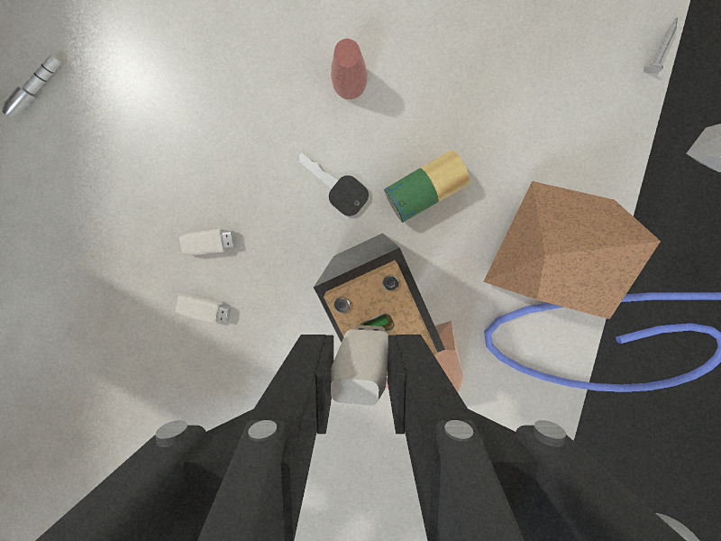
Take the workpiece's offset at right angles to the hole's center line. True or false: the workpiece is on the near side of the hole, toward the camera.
False
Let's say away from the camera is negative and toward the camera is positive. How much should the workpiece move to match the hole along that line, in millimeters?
+1.0 mm
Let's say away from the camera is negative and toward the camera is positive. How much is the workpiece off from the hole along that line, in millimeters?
-1.0 mm
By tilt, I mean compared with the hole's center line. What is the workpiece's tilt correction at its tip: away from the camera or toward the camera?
The tip needs 3.4° away from the camera.
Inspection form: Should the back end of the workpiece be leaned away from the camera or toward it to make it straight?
The back end should be leaned 3.4° toward the camera.
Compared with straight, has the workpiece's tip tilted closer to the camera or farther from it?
Closer to the camera.
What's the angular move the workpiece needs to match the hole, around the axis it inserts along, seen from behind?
25.0 degrees counterclockwise
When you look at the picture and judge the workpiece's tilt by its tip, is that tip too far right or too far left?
The tip is too far right.
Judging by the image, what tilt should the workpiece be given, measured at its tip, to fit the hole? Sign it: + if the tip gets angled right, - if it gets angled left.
-8.4°
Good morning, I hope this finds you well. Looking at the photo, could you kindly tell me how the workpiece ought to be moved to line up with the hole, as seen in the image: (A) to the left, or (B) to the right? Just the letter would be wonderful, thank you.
B
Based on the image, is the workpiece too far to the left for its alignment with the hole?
Yes
